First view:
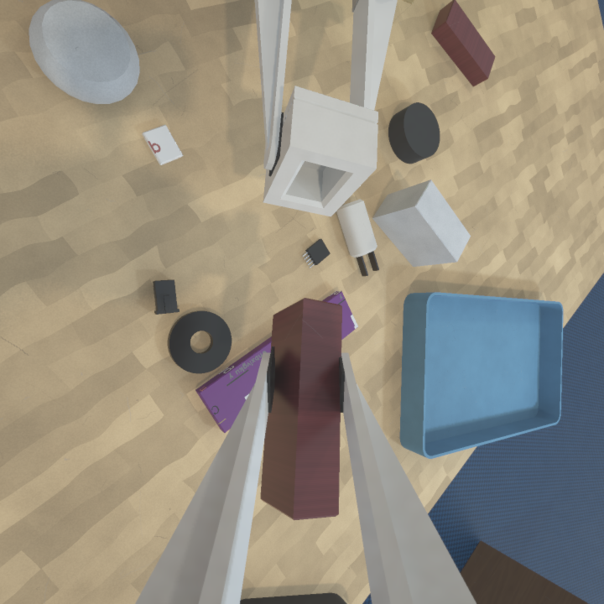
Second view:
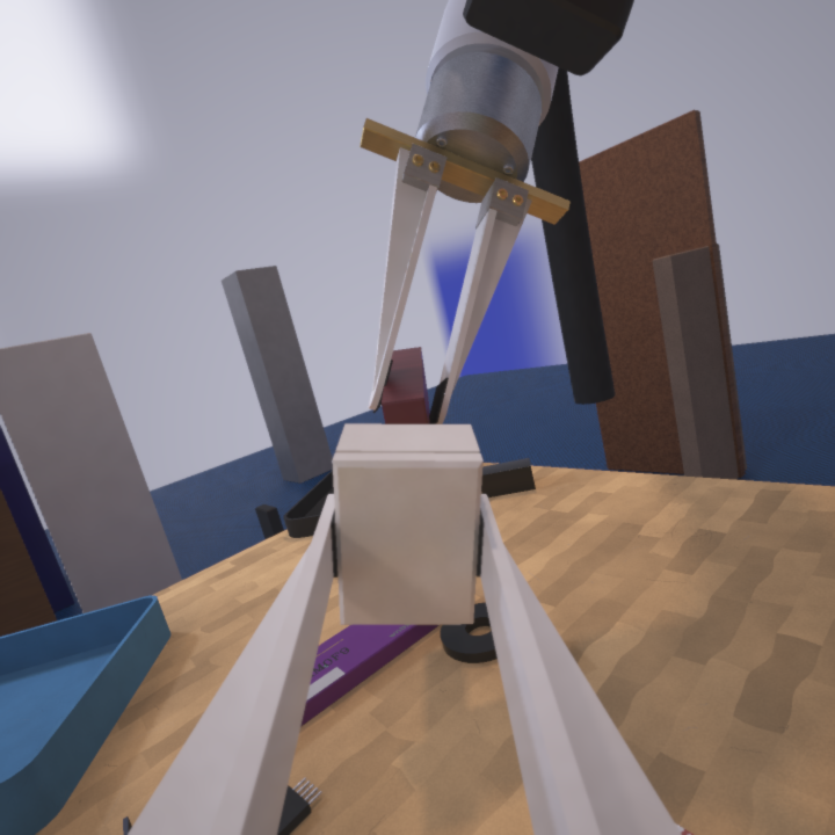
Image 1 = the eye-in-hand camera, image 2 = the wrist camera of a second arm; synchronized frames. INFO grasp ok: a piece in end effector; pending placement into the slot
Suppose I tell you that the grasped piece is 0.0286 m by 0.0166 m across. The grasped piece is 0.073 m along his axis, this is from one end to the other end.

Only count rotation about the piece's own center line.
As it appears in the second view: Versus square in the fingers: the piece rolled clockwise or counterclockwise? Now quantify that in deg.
counterclockwise, 27.4°

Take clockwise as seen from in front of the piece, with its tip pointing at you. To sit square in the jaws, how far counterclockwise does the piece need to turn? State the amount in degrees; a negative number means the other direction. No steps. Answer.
-27.4
